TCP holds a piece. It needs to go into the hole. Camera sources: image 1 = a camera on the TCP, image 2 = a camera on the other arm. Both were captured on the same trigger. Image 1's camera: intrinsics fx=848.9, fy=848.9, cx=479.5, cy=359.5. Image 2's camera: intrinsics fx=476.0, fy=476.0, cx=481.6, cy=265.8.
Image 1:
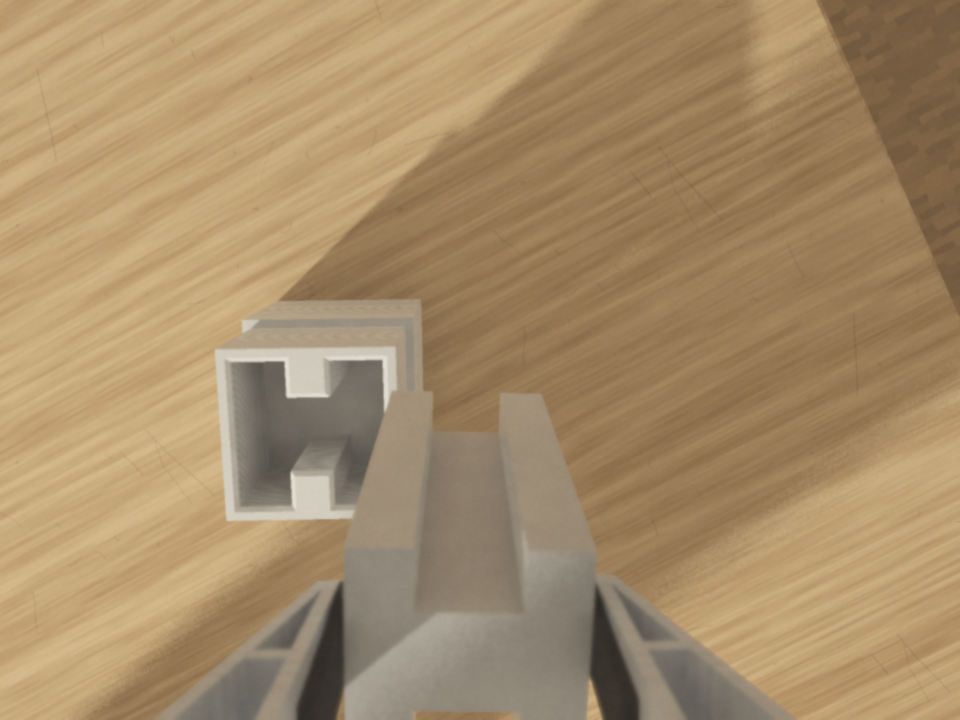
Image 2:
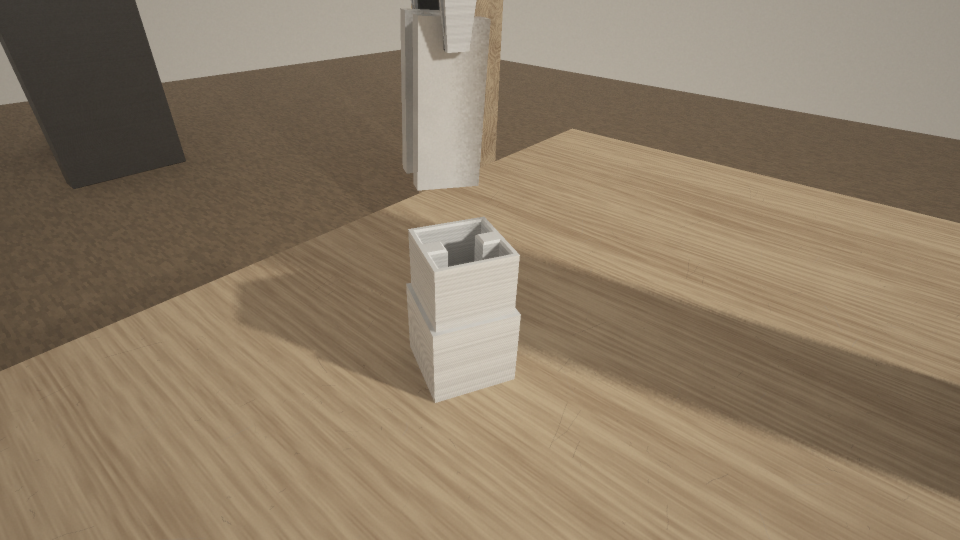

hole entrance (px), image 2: [461, 241]
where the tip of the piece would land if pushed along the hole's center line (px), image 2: [440, 209]
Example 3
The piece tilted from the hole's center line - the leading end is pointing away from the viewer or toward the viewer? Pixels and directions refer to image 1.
toward
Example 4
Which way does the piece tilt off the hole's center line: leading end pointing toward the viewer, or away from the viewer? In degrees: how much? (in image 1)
toward, 2°
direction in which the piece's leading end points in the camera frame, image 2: [-0.07, 0.85, 0.53]
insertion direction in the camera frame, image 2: [-0.03, 0.84, 0.54]
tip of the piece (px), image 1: [464, 463]
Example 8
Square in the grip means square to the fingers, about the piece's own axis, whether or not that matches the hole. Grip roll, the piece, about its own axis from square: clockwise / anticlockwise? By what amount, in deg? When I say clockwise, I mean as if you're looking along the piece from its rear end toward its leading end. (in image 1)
clockwise, 2°
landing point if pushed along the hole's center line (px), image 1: [464, 438]
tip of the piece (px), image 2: [439, 176]
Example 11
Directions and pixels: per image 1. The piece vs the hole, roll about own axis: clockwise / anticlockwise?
clockwise
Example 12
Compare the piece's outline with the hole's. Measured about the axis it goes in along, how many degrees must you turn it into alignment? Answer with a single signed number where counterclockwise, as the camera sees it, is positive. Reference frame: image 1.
+2 degrees
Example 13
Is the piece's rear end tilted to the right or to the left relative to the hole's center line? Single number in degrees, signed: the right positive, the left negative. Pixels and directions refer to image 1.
+1
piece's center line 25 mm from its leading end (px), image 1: [465, 517]
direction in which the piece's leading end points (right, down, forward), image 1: [-0.02, -0.22, 0.97]
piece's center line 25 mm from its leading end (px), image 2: [441, 120]
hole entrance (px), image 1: [309, 435]
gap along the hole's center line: 16.5 mm
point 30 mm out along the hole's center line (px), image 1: [278, 482]
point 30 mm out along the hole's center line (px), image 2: [462, 173]
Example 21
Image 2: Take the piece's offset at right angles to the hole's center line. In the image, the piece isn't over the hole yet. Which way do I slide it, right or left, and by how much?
Right, 9.5 mm
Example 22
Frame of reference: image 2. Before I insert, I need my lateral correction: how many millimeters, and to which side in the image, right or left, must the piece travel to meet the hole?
9.5 mm, right
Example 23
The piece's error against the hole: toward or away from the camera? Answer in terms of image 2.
Away
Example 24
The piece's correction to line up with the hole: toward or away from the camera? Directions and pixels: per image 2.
Toward
